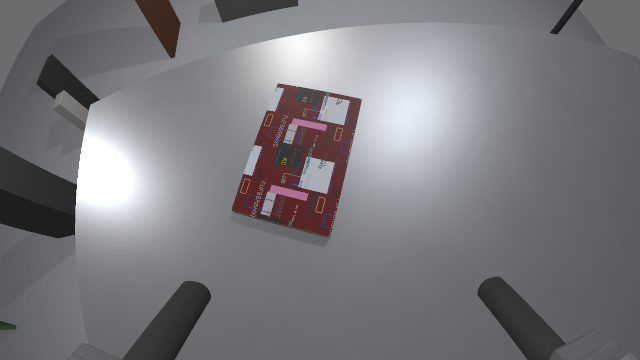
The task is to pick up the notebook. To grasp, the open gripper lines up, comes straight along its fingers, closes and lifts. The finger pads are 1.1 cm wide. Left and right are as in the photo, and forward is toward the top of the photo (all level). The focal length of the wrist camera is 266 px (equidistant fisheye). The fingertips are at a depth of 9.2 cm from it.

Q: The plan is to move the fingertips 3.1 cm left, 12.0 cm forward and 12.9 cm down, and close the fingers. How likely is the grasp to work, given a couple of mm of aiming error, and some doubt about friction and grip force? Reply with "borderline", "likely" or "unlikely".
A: borderline

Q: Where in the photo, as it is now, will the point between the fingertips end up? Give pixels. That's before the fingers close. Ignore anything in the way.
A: [301, 149]

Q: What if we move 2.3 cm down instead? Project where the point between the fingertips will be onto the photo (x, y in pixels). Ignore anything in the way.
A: [345, 292]

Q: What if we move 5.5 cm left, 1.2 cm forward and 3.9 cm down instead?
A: [240, 264]

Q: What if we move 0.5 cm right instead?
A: [363, 298]

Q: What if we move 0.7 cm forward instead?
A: [349, 280]

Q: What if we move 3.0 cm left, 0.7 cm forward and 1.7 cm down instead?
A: [278, 279]

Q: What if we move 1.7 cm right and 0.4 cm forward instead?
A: [394, 286]

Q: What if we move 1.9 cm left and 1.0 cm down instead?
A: [302, 296]

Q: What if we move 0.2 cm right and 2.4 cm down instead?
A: [348, 292]
